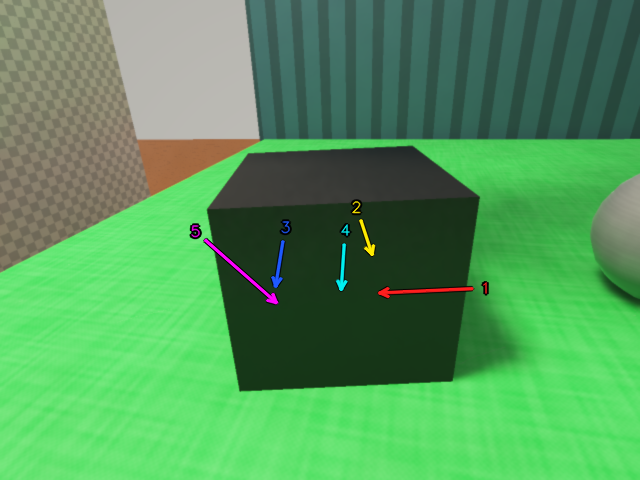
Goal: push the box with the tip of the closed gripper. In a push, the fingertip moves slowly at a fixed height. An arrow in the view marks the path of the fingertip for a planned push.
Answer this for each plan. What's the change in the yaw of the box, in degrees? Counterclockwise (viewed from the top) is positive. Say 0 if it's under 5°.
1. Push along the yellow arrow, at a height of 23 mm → -17
